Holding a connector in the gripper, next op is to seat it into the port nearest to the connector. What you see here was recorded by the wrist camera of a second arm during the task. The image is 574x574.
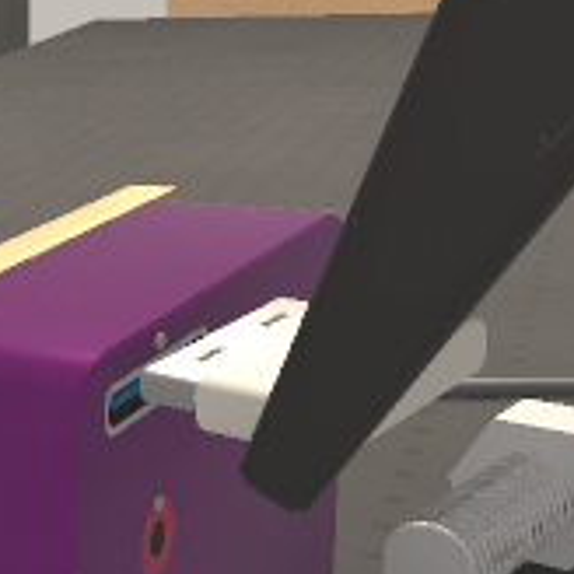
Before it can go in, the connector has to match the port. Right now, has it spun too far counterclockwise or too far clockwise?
counterclockwise

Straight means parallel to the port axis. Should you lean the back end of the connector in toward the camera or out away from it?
away

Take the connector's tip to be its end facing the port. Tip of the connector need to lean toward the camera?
Yes

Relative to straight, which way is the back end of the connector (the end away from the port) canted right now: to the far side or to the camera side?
Camera side

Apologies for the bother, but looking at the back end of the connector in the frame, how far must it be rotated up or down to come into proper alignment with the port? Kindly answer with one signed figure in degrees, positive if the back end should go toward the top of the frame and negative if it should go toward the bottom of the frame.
+3°

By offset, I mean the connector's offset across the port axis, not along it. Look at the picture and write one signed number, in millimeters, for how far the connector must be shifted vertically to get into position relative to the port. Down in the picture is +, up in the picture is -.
+4.7 mm

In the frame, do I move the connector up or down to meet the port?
down

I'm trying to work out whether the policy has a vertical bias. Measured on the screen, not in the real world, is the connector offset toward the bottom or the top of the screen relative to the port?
Top
